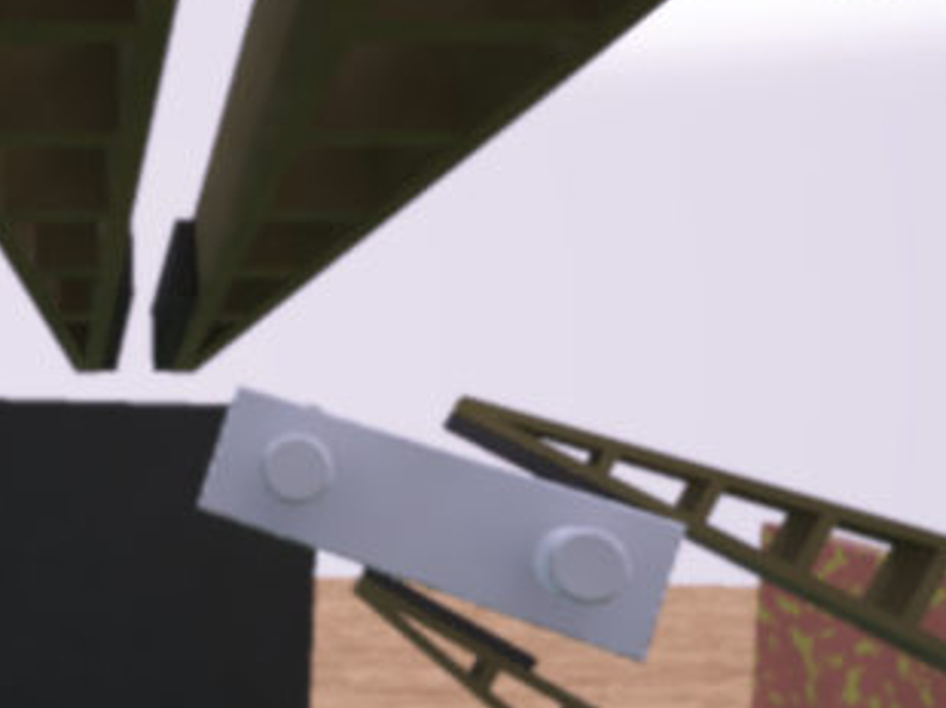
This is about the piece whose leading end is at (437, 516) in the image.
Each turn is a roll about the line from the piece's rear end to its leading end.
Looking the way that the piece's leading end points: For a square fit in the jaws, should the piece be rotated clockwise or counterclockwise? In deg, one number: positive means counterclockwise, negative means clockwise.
11
